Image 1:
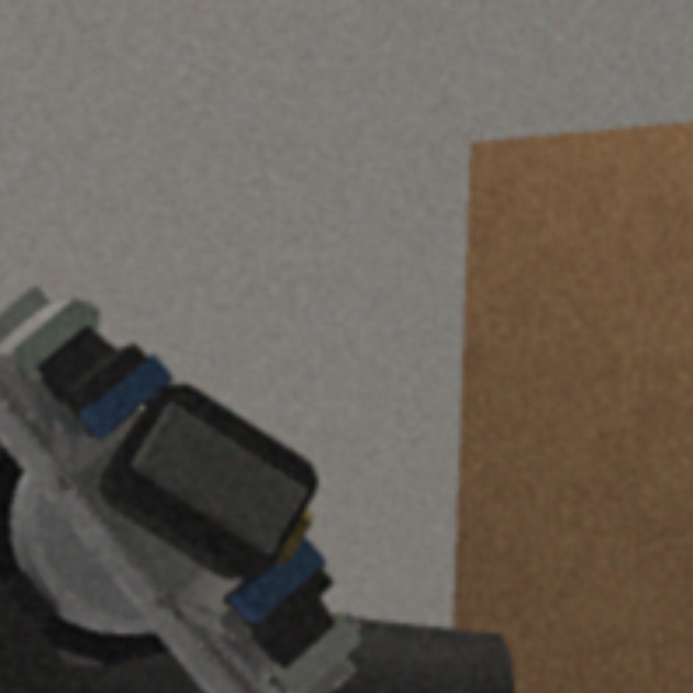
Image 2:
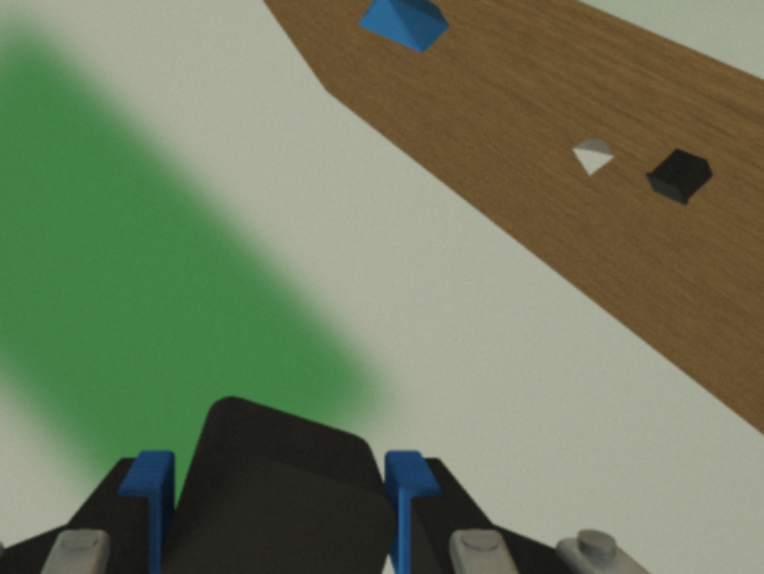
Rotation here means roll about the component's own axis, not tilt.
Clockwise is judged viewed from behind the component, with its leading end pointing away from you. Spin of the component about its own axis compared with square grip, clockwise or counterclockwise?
clockwise
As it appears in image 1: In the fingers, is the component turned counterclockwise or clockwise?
counterclockwise
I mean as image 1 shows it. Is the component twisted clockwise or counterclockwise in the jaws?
counterclockwise
